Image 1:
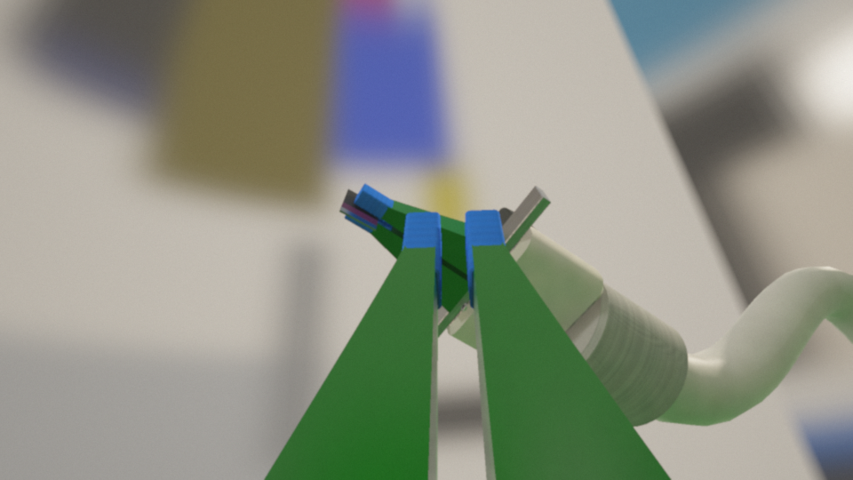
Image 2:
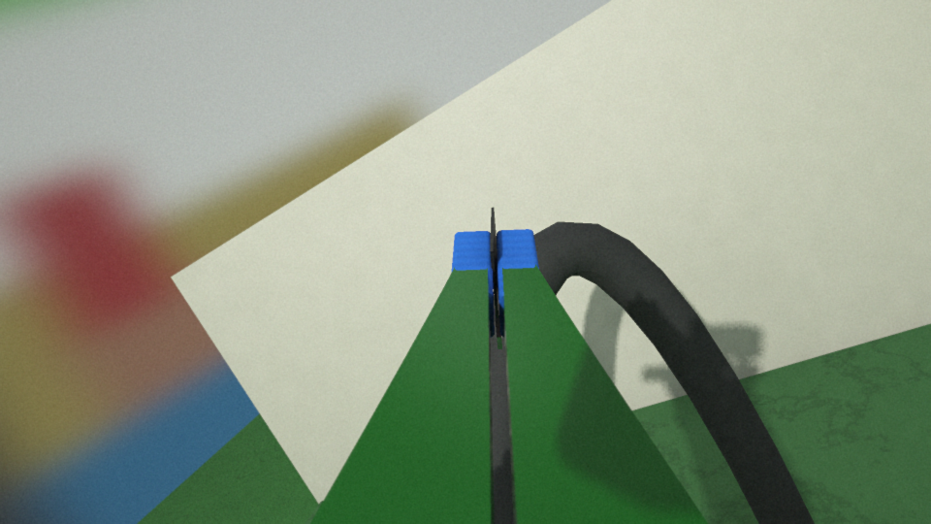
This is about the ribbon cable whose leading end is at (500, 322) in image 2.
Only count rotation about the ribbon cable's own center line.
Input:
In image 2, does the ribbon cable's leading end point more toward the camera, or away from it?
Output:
Away
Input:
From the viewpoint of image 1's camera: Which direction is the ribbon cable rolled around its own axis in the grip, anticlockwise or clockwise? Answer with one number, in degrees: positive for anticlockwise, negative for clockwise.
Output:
1.5
